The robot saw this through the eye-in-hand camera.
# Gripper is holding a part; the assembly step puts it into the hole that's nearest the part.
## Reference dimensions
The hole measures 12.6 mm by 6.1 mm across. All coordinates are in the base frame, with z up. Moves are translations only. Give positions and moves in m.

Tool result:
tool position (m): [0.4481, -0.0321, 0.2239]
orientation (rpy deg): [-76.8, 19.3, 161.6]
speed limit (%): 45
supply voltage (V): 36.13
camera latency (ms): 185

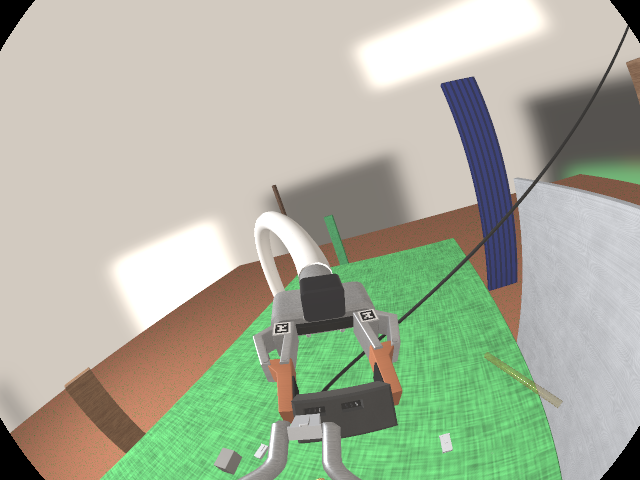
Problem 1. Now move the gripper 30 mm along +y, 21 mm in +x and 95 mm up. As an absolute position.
[0.4691, -0.0021, 0.3189]
